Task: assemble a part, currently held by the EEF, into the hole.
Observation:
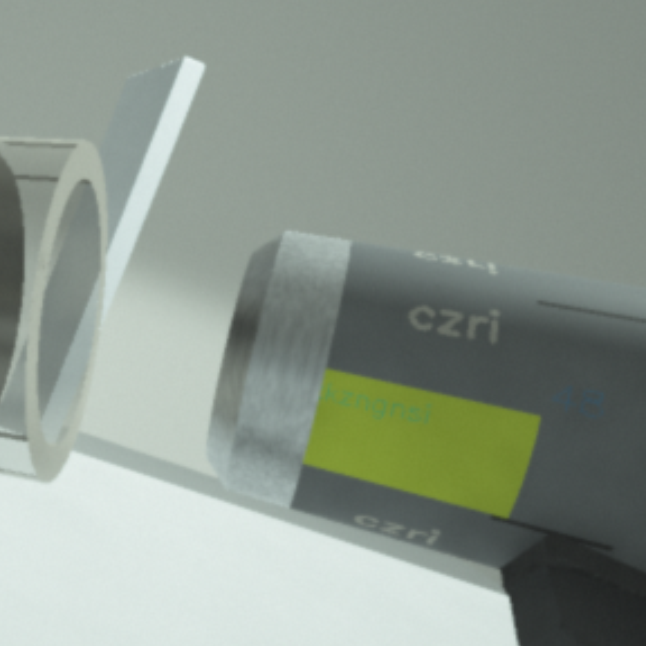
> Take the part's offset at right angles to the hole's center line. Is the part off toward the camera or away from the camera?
away from the camera
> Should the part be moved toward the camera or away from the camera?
toward the camera
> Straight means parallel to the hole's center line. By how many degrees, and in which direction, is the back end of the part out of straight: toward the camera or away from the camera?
2.8°, toward the camera
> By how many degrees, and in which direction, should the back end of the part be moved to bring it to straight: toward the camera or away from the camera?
2.8°, away from the camera
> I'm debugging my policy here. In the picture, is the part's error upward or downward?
Downward
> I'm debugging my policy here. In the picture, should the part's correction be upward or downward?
Upward
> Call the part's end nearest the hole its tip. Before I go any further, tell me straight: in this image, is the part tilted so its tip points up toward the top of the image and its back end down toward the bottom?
Yes
